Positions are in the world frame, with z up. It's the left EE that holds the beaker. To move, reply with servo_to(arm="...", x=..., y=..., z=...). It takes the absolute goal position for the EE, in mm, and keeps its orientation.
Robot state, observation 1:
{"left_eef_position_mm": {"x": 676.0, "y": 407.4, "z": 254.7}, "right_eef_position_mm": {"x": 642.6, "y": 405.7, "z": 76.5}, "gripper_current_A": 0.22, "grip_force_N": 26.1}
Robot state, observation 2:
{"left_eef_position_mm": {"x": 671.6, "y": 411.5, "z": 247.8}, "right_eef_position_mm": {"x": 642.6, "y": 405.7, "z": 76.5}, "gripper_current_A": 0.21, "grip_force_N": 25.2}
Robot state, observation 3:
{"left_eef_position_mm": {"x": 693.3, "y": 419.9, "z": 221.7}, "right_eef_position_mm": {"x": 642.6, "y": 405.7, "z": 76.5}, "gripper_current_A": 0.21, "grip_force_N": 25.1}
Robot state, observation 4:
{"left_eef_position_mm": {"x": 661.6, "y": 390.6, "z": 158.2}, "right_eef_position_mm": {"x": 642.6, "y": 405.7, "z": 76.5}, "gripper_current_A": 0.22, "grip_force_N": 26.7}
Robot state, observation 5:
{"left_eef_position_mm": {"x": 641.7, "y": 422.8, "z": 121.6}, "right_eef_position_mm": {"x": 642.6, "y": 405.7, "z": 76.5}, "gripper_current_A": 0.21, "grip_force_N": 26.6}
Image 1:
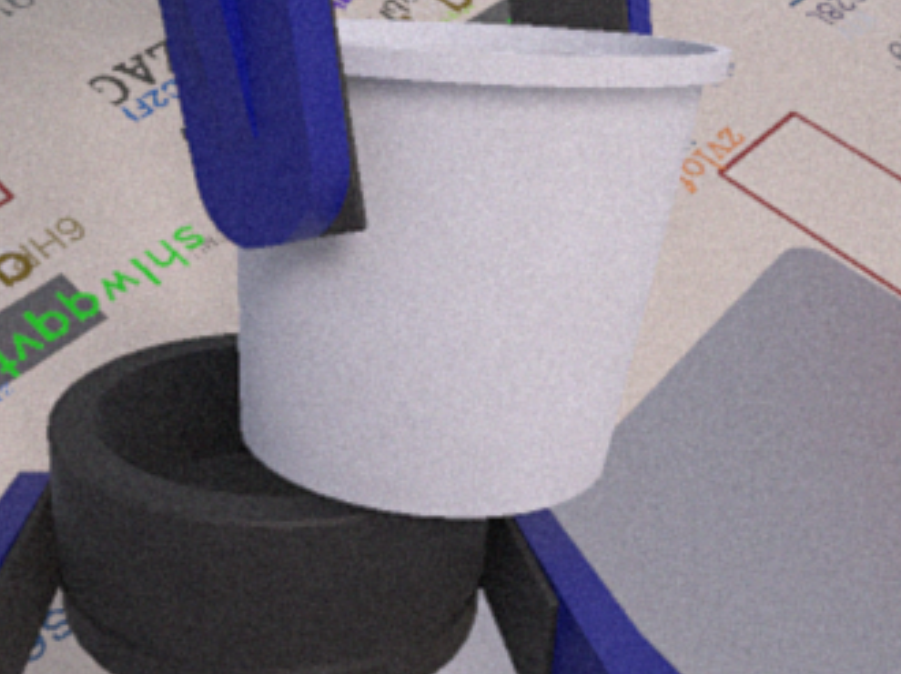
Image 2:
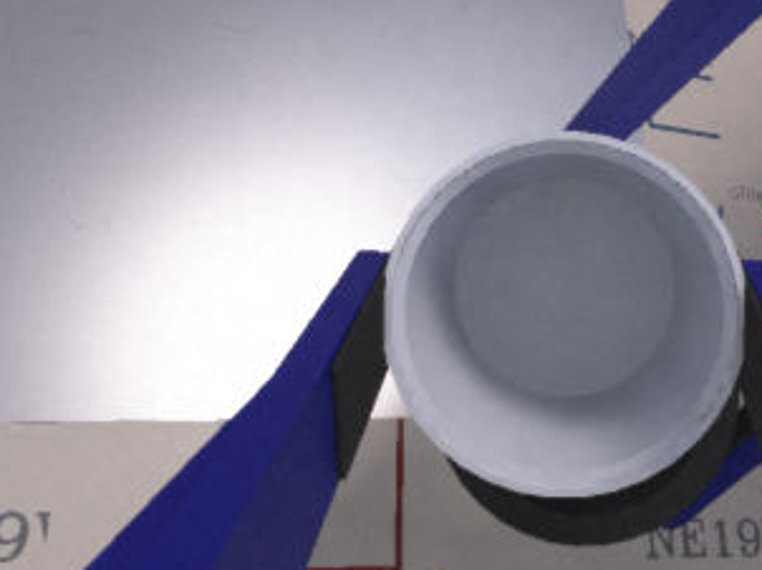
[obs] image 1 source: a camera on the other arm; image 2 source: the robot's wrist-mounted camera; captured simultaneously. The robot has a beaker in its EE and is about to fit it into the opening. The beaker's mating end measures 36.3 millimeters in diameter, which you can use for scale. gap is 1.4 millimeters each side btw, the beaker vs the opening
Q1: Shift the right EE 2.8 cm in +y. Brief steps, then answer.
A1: Now at {"x": 642.6, "y": 405.7, "z": 76.5}
Move by {"x": 0.0, "y": 28.0, "z": 0.0}
x: 642.6 + 0.0 = 642.6
y: 405.7 + 28.0 = 433.7
z: 76.5 + 0.0 = 76.5
Answer: servo_to(arm="right", x=642.6, y=433.7, z=76.5)
